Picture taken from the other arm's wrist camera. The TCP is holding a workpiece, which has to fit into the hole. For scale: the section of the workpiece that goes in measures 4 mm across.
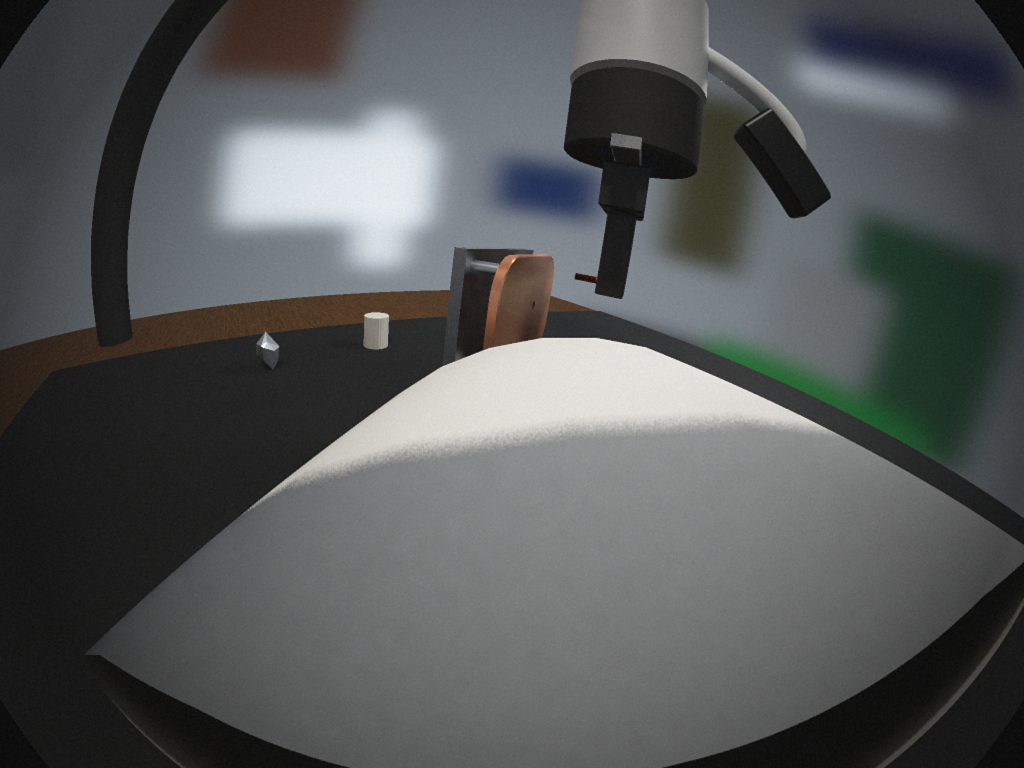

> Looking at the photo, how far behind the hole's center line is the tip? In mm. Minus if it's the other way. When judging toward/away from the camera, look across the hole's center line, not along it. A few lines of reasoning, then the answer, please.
Tip at [575, 276], hole at [533, 306]
Gap along the axis ≈ 9.8 mm
Pushed straight in, it lands at [557, 272]
Its miss has a component of 16.7 px away from the viewer
Scale that way ≈ 0.45 px/mm
Offset = 16.7 / 0.45 = 37.1 mm
Answer: +37.1
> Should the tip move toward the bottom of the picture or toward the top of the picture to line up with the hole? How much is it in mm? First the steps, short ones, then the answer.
Tip at [575, 276], hole at [533, 306]
Gap along the axis ≈ 9.8 mm
Pushed straight in, it lands at [557, 272]
Its miss has a component of 37.2 px toward the top of the picture
Scale that way ≈ 2.05 px/mm
Offset = 37.2 / 2.05 = 18.1 mm
Answer: down, 18.1 mm
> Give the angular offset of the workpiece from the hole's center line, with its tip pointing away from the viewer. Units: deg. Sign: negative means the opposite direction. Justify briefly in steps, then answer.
If it were straight, the workpiece would be seen about 81° from end-on
It's seen about 81° from end-on
Its rear end leans 81 - 81 = 0°
Answer: 0
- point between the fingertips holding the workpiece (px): [609, 294]
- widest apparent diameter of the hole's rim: 11 px
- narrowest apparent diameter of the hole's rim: 3 px
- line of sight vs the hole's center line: 76 deg
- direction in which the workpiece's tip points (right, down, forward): [-0.94, -0.23, 0.25]
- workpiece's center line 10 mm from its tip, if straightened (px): [593, 280]
